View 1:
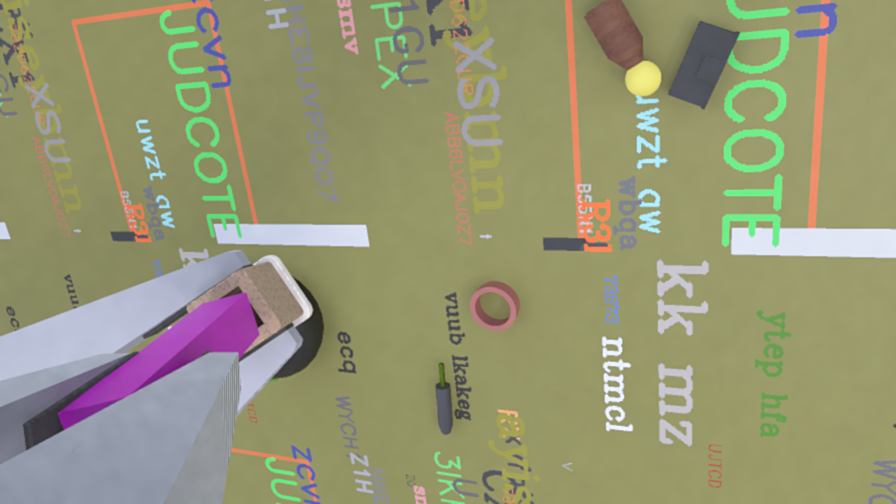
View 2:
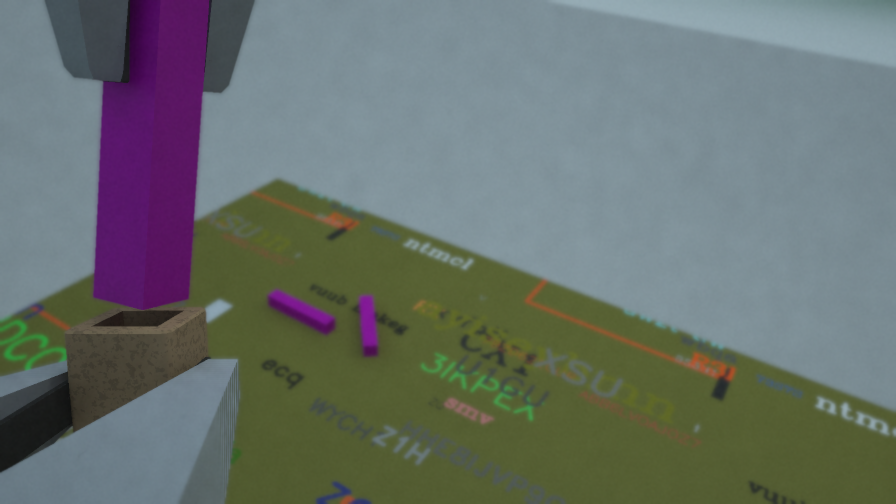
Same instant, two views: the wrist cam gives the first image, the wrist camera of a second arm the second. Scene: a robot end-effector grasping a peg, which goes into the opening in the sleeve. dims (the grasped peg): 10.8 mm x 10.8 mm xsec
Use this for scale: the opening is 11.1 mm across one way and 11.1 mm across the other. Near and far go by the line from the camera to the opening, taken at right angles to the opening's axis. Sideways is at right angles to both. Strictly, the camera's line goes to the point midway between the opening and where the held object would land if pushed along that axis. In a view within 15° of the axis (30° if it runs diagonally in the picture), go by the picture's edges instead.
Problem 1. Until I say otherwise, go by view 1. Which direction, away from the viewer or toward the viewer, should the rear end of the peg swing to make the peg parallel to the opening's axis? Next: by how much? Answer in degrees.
away, 1°

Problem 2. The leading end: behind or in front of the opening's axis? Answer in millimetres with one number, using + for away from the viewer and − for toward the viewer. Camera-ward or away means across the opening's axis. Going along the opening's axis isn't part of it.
-1

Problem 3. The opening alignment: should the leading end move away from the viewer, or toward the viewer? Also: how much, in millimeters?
away, 1 mm

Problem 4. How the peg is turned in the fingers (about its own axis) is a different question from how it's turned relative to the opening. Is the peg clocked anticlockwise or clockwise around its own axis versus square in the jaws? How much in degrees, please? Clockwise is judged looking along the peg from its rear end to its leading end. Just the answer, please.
anticlockwise, 13°

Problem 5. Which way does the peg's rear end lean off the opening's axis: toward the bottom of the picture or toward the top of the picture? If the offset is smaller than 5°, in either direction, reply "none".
down

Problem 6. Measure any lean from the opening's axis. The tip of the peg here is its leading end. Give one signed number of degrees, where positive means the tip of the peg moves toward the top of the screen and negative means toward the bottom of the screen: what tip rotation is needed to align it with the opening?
-7

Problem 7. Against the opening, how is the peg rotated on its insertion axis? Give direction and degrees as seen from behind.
Clockwise 20°

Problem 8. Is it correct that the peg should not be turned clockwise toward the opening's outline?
Yes
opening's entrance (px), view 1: (233, 317)
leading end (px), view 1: (231, 319)
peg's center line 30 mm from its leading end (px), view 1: (185, 362)
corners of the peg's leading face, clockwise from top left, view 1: (202, 303), (246, 292), (259, 334), (216, 345)
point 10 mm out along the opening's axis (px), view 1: (217, 324)
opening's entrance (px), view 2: (139, 318)
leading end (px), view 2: (142, 298)
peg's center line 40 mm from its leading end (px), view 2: (155, 63)
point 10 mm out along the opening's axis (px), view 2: (135, 261)
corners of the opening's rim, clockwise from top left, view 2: (90, 326), (123, 310), (184, 310), (157, 326)
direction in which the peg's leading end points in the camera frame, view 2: [-0.12, 0.98, 0.16]
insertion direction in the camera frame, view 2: [0.00, 0.99, 0.15]
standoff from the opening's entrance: 3 mm
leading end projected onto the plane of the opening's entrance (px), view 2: (143, 317)
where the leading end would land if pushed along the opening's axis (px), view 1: (236, 316)

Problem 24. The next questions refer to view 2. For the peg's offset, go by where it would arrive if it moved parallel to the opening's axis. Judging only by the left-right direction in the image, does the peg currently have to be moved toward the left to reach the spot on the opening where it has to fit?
Yes

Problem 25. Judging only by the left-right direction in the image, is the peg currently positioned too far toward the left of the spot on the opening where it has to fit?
No
